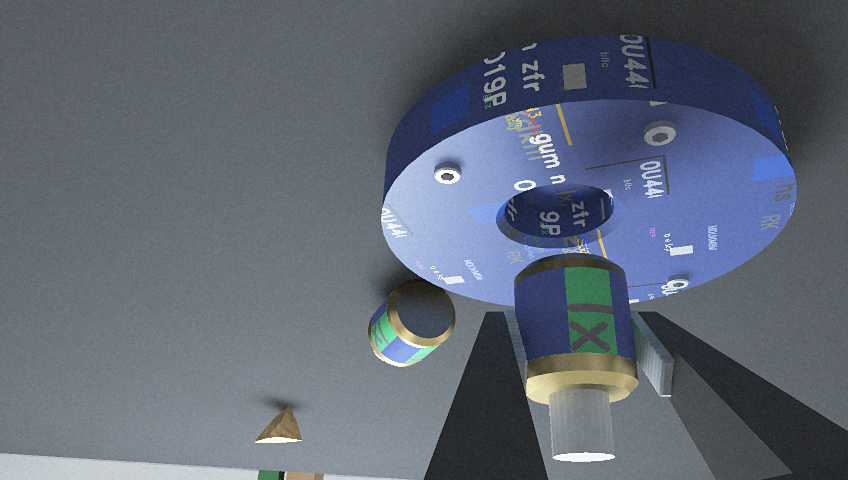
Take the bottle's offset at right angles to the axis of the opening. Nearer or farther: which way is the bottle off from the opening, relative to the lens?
Nearer
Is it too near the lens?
Yes
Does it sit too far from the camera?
No.
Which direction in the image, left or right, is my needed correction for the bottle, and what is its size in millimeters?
Left, 1.3 mm
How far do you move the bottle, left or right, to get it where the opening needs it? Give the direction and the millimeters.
1.3 mm left
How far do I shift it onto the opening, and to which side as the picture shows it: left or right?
1.3 mm to the left
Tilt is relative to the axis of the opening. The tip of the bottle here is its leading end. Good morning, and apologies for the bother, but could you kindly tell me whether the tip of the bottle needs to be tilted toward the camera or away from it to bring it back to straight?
Away
